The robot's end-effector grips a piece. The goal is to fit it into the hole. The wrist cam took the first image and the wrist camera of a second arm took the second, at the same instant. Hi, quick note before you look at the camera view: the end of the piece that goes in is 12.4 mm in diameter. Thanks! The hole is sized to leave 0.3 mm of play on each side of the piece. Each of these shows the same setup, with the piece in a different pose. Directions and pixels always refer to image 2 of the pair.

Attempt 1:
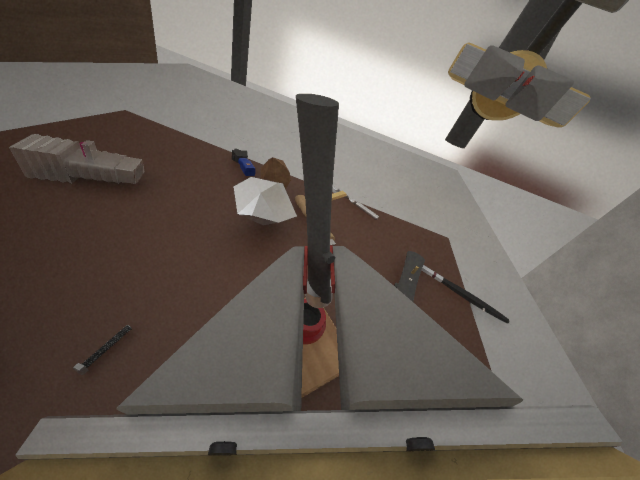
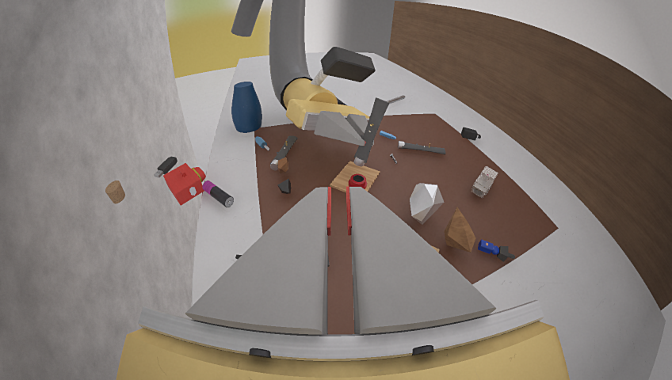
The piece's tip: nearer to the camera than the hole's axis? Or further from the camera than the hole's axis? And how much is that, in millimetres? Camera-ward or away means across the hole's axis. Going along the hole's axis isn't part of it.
2.4 mm further

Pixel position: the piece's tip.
[358, 163]

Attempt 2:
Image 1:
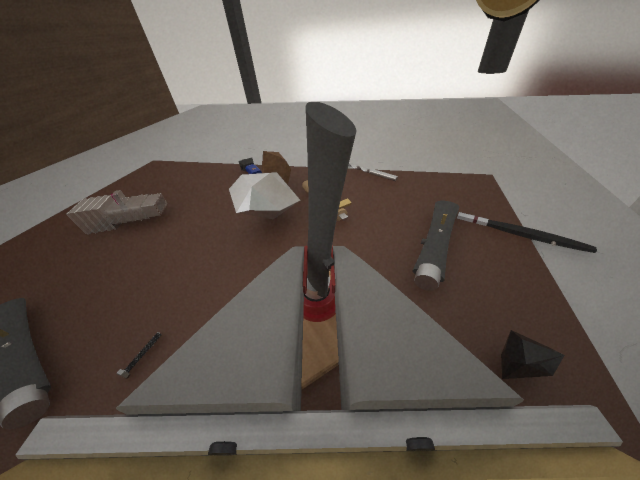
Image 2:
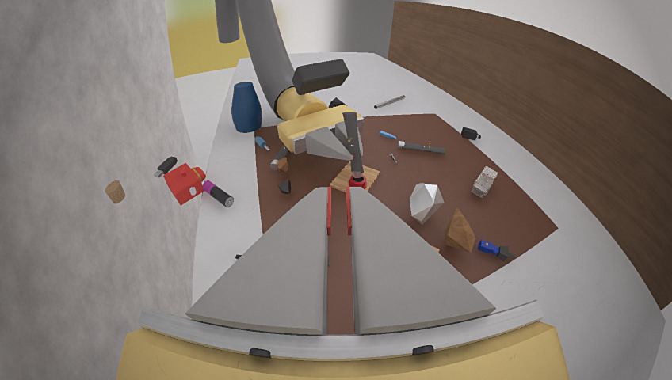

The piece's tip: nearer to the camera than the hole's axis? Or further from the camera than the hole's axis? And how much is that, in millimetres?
1.1 mm further

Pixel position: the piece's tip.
[357, 175]

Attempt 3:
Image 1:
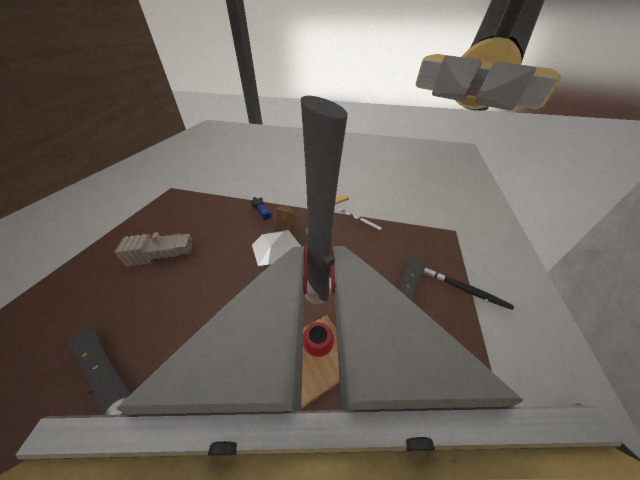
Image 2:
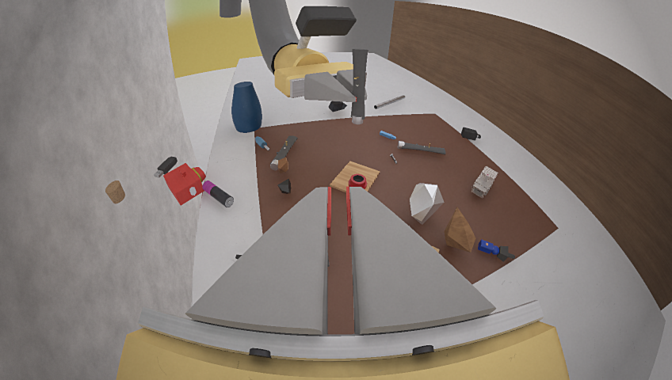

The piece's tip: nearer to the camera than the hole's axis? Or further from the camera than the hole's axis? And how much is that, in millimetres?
10.1 mm further

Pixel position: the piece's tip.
[357, 122]

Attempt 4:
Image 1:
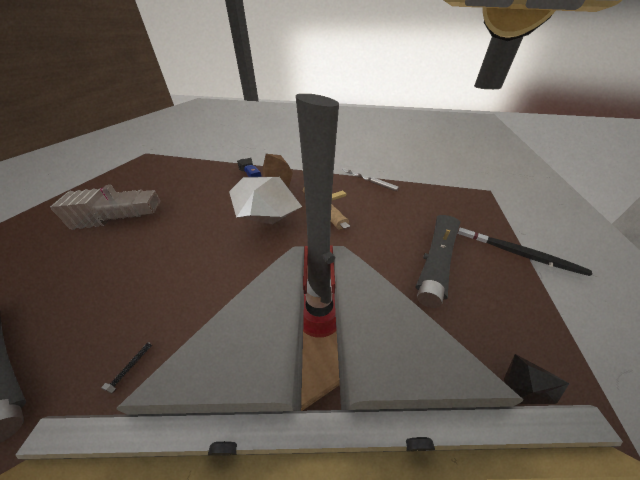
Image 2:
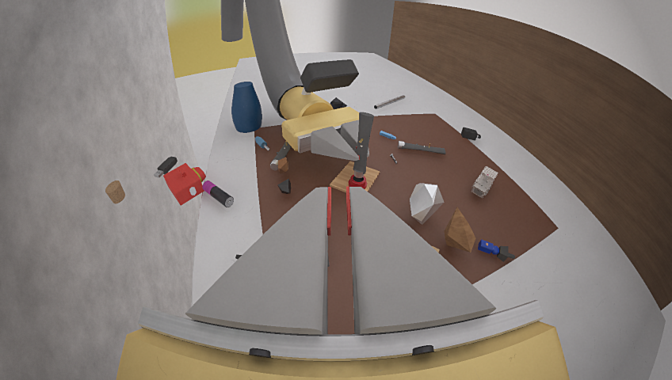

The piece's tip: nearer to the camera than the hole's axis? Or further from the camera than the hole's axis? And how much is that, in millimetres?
0.0 mm

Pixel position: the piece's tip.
[358, 174]

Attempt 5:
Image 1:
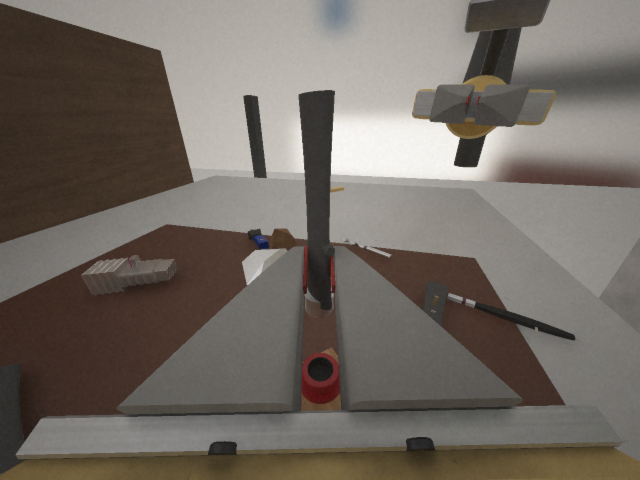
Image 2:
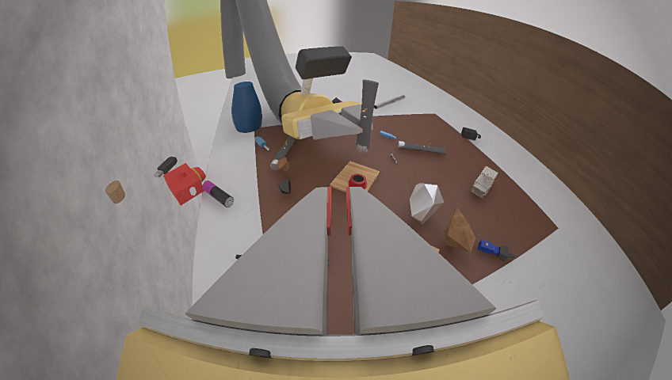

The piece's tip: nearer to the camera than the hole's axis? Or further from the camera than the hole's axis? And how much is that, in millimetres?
0.0 mm

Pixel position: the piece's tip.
[362, 150]
